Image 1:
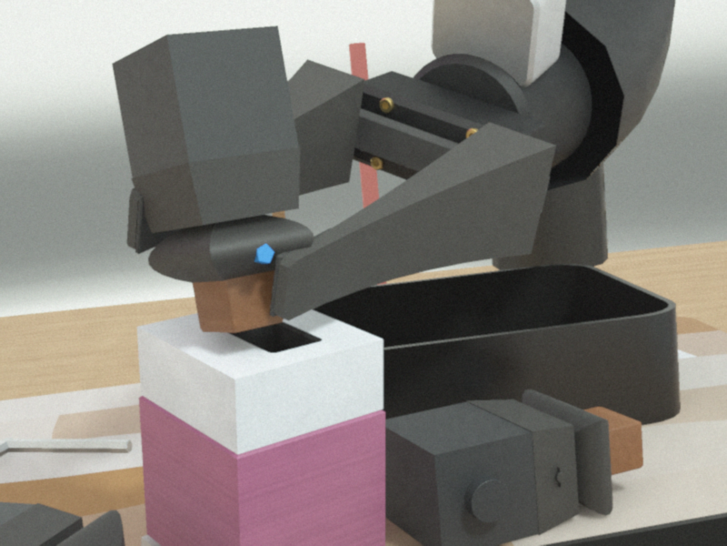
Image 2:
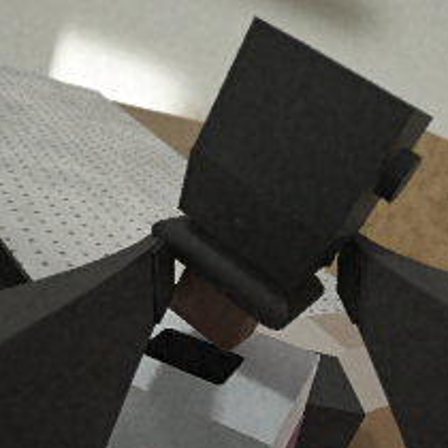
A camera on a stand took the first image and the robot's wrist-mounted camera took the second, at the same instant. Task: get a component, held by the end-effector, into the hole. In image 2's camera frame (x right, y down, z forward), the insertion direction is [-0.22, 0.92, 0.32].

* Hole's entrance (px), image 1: (273, 335)
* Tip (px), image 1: (242, 327)
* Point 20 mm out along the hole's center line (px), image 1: (271, 264)
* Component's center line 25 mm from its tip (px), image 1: (225, 234)
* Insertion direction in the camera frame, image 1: [0.00, 0.96, 0.28]
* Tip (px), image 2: (208, 321)
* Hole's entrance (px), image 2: (192, 354)
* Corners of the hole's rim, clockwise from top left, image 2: (139, 350), (169, 328), (242, 358), (219, 384)
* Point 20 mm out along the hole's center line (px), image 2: (207, 286)
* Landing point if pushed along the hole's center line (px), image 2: (205, 337)
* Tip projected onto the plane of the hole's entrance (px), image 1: (242, 344)

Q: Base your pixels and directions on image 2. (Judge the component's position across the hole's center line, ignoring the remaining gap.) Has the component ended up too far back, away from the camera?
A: Yes

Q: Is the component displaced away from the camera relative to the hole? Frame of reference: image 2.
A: Yes

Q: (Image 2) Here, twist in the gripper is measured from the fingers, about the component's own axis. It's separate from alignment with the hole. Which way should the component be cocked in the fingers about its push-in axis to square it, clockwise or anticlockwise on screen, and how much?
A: anticlockwise, 28°

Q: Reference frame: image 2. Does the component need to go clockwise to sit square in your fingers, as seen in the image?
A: No

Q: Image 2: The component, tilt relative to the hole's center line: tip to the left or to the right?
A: Left

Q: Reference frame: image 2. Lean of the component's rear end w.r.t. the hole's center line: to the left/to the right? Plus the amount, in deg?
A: 15 degrees right

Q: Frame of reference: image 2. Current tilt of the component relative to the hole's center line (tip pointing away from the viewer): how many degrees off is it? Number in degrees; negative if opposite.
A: 6

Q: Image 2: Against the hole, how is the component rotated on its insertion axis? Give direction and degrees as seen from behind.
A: Clockwise 5°

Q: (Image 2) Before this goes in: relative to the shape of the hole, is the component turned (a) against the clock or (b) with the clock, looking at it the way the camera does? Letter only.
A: b
